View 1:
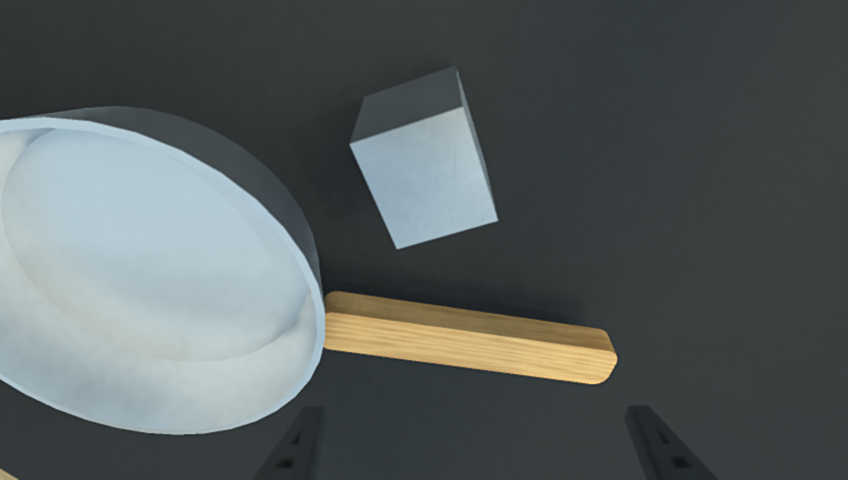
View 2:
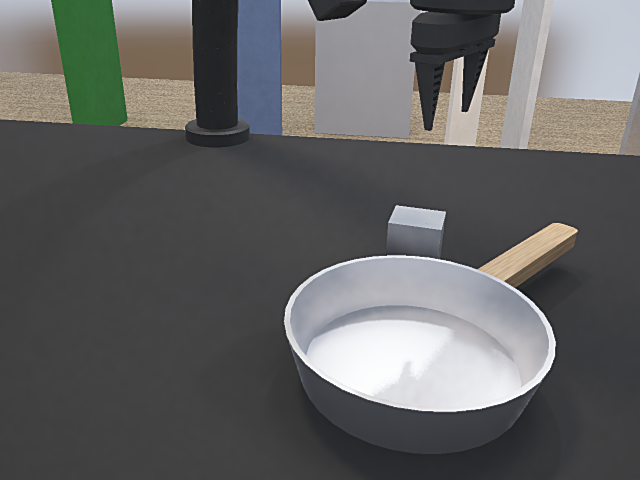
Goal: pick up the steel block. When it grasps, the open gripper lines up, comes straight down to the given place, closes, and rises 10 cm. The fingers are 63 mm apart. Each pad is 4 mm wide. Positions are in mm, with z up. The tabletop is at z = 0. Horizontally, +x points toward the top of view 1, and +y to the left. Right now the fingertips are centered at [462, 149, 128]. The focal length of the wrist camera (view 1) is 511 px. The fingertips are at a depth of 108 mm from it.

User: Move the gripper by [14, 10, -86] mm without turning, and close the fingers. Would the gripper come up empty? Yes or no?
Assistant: No

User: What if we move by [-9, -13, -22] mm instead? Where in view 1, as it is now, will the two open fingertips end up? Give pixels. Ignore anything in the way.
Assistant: [394, 363] and [638, 363]

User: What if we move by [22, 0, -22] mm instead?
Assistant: [332, 265] and [615, 264]

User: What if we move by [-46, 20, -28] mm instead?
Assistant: [290, 433] and [496, 433]

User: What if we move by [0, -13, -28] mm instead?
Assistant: [393, 321] and [639, 321]

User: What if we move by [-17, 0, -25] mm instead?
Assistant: [348, 375] and [581, 374]
